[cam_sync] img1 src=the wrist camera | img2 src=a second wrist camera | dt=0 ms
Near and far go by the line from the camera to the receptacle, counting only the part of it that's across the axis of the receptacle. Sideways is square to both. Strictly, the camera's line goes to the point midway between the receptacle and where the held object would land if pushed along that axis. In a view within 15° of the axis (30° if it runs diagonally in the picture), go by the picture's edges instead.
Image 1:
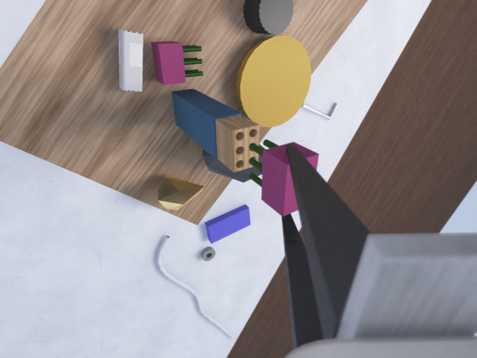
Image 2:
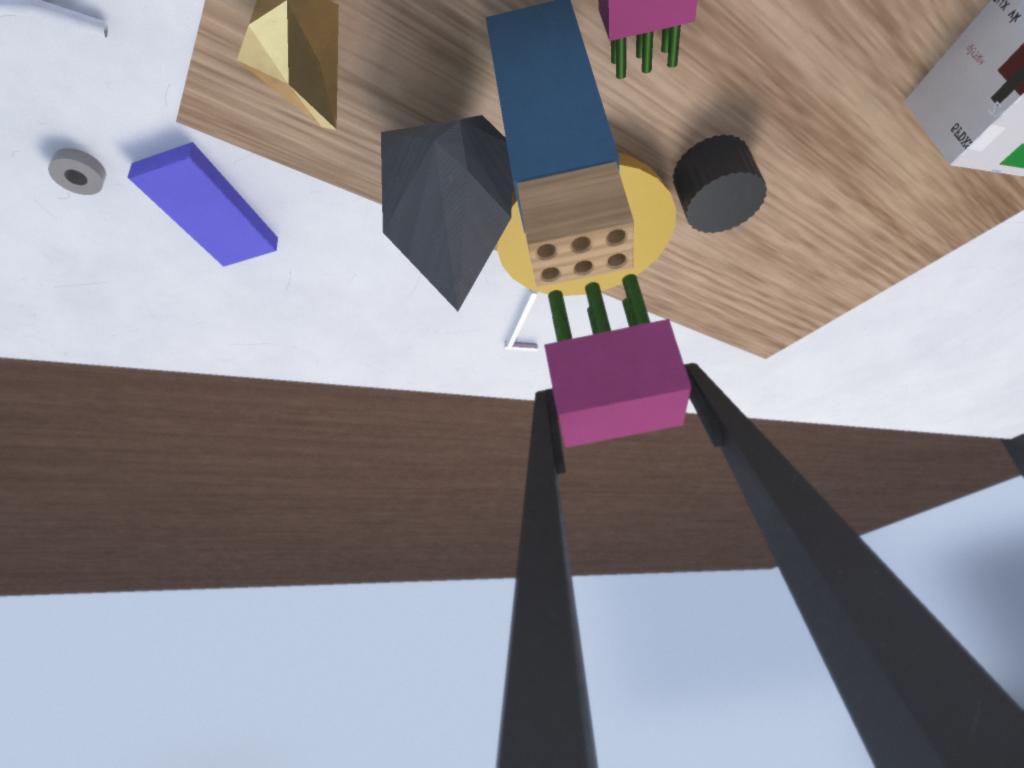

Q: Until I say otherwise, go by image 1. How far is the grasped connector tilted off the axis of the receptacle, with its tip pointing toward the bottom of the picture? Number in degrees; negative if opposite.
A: 1
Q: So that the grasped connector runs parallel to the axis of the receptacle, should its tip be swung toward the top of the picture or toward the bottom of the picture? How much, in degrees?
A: 1° up
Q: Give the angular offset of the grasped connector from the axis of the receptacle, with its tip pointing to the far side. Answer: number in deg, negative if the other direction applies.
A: 0
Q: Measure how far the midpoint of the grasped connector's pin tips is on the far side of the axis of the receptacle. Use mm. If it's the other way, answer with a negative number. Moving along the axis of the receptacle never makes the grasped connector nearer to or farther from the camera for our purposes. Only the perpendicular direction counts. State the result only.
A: -1.5
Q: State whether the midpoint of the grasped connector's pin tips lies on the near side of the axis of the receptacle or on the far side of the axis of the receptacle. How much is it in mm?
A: 1.5 mm to the near side
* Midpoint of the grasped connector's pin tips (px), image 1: [258, 159]
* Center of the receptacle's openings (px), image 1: [246, 149]
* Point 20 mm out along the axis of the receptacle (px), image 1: [260, 158]
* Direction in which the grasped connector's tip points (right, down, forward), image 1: [-0.52, -0.42, 0.74]
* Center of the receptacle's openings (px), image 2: [582, 256]
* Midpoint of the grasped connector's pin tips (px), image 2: [592, 297]
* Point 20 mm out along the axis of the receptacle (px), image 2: [593, 302]
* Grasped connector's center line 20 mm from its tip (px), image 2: [605, 348]
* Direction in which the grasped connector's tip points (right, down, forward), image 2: [-0.13, -0.86, 0.49]
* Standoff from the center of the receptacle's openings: 19.8 mm
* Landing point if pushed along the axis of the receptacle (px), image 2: [582, 253]
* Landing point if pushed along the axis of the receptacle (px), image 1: [244, 149]
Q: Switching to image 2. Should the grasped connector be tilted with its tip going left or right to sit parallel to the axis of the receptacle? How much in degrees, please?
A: 1° right
